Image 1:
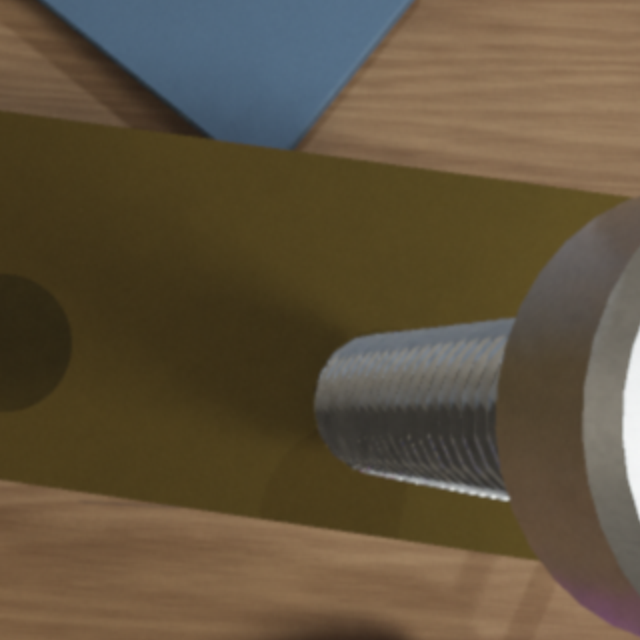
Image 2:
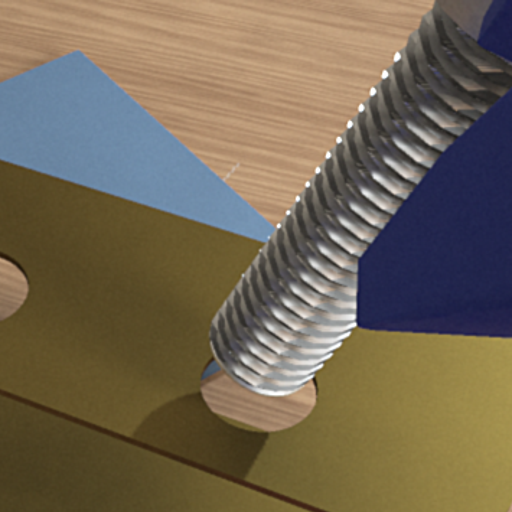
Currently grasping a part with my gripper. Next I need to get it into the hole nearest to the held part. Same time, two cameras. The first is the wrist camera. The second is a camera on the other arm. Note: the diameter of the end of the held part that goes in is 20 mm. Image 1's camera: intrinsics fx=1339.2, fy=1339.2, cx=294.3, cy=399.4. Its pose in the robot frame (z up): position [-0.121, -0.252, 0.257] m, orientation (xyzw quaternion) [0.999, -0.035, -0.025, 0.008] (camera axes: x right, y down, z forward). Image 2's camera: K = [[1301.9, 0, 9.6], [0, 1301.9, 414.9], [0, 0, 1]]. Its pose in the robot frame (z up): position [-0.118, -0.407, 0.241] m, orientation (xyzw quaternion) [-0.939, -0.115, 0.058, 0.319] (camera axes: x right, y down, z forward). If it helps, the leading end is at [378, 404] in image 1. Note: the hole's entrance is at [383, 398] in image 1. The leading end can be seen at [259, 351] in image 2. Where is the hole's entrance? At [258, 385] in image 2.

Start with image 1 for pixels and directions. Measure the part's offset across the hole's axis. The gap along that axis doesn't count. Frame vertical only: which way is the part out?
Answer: Toward the bottom

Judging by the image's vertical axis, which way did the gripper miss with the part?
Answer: Down

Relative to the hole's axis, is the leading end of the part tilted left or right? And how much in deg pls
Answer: 19 deg left

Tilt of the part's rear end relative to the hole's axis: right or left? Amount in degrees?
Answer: 19 deg right

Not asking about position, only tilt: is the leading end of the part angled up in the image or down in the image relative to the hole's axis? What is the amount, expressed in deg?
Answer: 1 deg down
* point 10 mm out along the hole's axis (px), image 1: [384, 399]
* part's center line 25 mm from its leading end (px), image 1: [446, 407]
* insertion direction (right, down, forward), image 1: [0.05, -0.02, 1.00]
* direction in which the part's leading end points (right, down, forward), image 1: [-0.27, -0.01, 0.96]
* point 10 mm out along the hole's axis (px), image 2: [265, 349]
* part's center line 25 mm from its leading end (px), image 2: [327, 263]
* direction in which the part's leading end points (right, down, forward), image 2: [-0.27, 0.51, 0.81]
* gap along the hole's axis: 9.9 mm
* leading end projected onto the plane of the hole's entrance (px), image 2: [252, 387]
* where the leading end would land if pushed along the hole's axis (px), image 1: [377, 403]
